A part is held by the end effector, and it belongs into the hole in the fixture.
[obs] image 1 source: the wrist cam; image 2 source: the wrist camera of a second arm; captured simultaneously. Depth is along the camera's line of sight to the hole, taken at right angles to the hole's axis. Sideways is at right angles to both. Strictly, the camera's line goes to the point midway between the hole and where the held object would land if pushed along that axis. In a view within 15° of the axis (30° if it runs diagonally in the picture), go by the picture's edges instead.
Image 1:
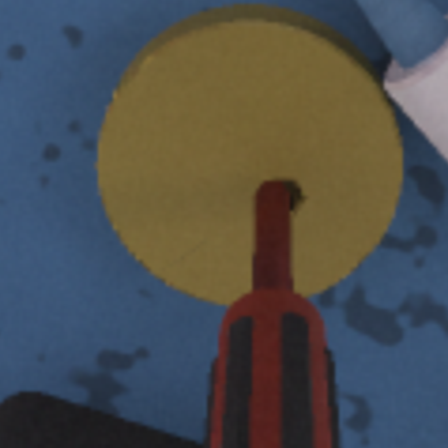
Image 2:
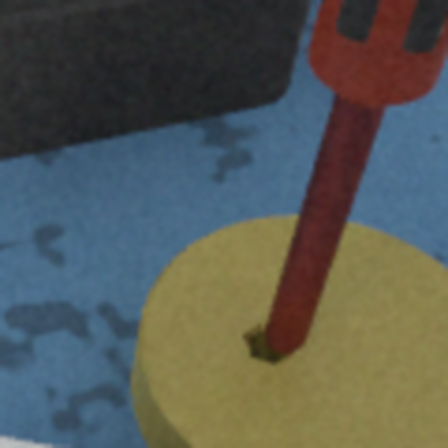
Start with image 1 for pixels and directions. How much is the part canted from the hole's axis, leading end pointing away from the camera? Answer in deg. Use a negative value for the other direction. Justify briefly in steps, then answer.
Leading end at (272, 193)
50 mm back along its center line: (272, 353)
If it were straight, that would be at (272, 353)
The difference has a component of 0.0 px toward the camera
At about 7.46 px/mm, that's 0.0 / 7.46 = 0.0 mm
Its rear end leans asin(0.0 / 50) = 0° that way
Answer: 0
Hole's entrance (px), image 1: (284, 197)
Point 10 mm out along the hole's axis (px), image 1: (284, 223)
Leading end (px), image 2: (283, 340)
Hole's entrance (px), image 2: (269, 343)
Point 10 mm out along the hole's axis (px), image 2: (284, 293)
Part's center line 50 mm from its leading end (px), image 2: (384, 27)
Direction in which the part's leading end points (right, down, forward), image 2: [0.00, 0.60, 0.80]
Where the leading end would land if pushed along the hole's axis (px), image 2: (283, 340)
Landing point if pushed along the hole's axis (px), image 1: (272, 193)
